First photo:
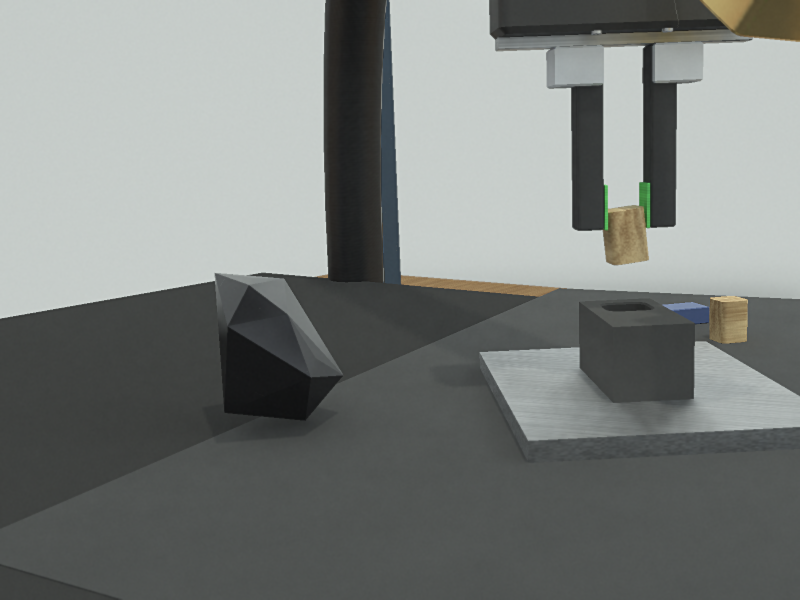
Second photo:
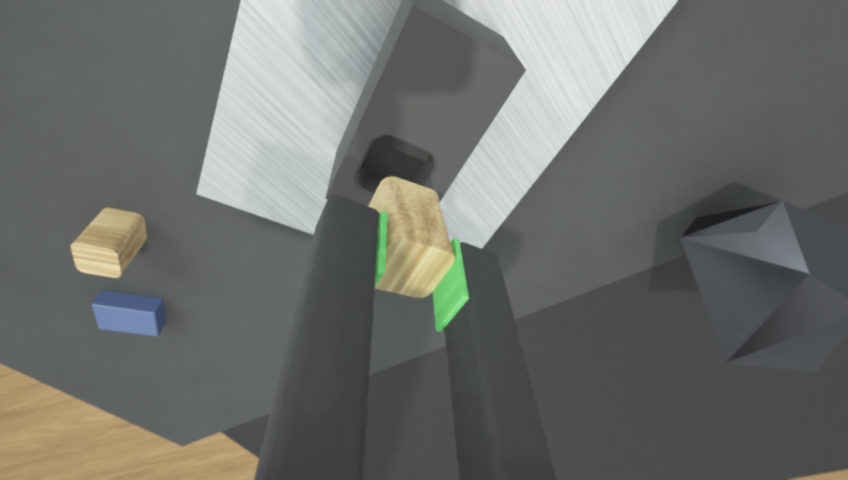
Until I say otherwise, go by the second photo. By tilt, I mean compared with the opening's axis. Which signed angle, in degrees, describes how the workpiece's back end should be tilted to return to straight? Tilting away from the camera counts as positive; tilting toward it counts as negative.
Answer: -3°
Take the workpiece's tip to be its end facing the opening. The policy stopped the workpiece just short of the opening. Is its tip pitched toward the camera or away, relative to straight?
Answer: Its tip is pitched toward the camera.
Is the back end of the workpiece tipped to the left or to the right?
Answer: right
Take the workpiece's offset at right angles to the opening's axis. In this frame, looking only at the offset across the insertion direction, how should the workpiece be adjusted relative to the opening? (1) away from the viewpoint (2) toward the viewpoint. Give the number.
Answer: 1
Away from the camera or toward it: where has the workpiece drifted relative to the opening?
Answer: Toward it
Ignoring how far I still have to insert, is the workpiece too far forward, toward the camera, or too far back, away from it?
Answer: It's too far forward.
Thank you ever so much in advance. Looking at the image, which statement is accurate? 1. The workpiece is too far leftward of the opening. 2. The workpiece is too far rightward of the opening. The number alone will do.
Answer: 2
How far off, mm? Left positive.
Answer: -2 mm
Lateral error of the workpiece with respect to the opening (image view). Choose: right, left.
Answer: Right
